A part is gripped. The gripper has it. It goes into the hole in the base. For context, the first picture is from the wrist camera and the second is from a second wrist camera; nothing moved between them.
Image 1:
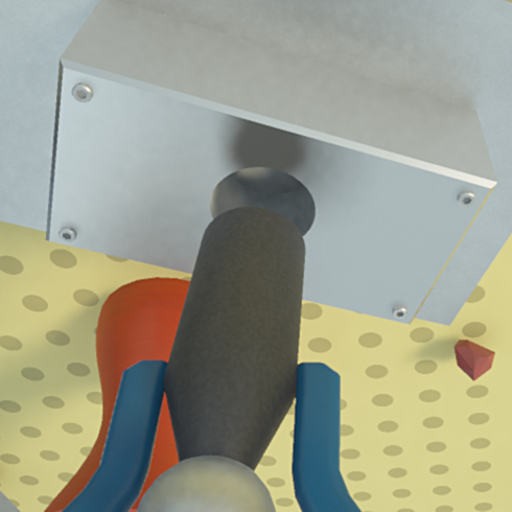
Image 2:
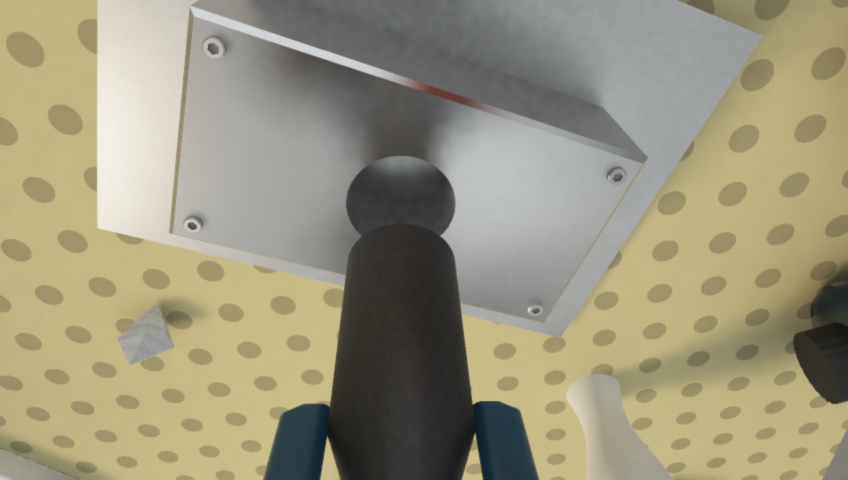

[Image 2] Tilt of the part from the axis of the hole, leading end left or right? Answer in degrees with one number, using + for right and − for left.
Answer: 0

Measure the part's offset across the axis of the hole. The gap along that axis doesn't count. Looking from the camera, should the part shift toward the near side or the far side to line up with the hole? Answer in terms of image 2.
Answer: Near side

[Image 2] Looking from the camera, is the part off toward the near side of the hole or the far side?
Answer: Far side

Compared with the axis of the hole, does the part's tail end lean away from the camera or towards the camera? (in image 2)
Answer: Away

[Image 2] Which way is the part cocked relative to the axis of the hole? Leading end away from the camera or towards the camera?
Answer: Towards
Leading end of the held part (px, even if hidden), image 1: [254, 247]
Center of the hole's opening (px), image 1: [262, 209]
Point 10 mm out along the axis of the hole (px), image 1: [258, 238]
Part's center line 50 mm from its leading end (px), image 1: [219, 452]
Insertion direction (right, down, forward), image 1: [0.01, -0.64, 0.77]
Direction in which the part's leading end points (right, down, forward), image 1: [0.01, -0.58, 0.82]
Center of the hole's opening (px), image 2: [401, 205]
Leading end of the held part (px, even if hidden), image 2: [401, 265]
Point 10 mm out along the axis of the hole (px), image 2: [401, 230]
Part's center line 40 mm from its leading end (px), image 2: [401, 447]
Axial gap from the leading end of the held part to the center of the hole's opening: 17.2 mm
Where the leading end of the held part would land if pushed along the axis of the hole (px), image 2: [401, 220]
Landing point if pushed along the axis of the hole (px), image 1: [261, 197]

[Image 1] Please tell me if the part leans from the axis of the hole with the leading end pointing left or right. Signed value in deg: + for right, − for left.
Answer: +1

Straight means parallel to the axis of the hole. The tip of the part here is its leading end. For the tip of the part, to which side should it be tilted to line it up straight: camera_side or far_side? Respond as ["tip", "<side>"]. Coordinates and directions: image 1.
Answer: ["tip", "camera_side"]

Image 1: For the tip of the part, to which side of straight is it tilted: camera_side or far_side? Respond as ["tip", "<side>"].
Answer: ["tip", "far_side"]

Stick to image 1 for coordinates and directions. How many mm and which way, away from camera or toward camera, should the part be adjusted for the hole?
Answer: 3.8 mm away from the camera.
